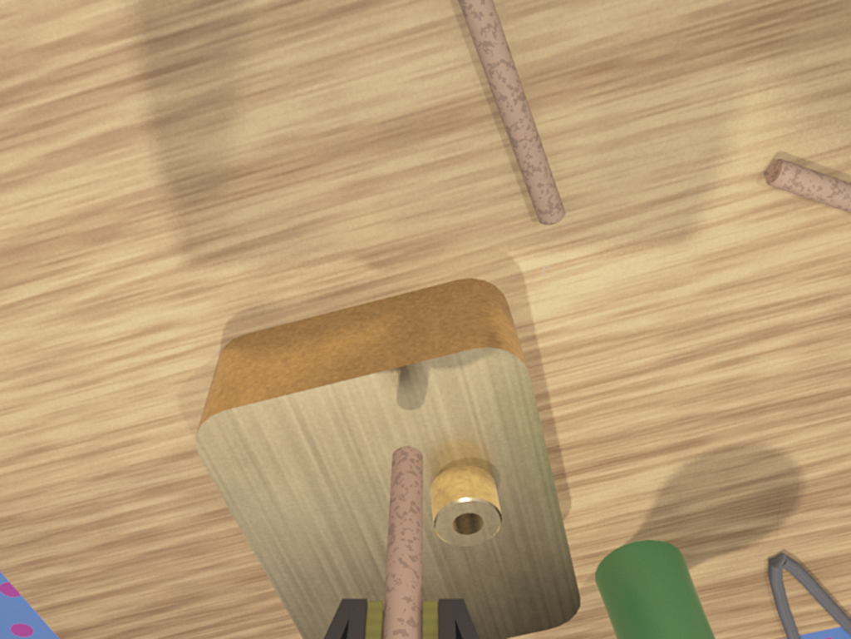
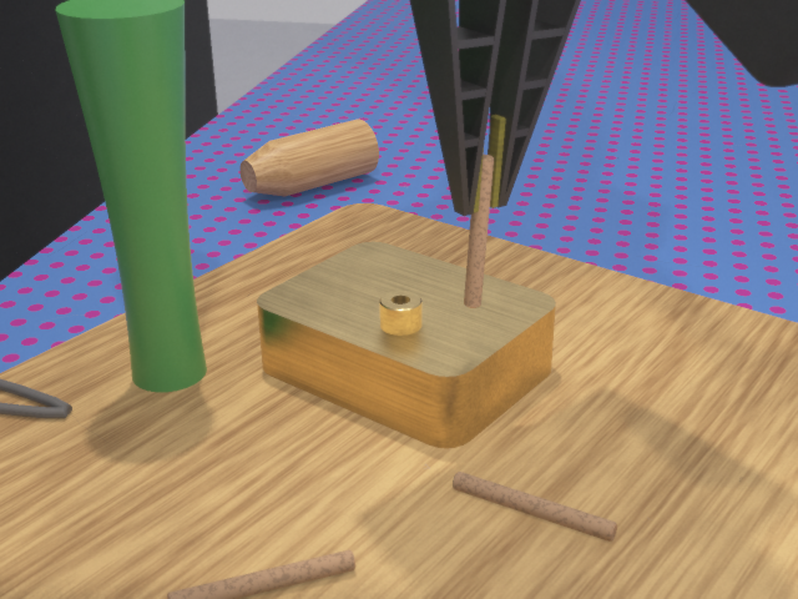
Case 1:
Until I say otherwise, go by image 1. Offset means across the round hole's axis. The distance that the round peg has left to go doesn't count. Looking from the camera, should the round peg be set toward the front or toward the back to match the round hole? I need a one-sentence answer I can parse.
It should be set toward the back.

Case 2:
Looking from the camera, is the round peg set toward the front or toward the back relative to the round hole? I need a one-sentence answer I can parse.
It is set toward the front.

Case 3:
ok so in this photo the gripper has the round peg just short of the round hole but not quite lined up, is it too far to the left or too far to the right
too far to the left

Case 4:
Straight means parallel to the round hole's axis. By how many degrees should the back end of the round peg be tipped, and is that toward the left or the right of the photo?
4°, toward the right.
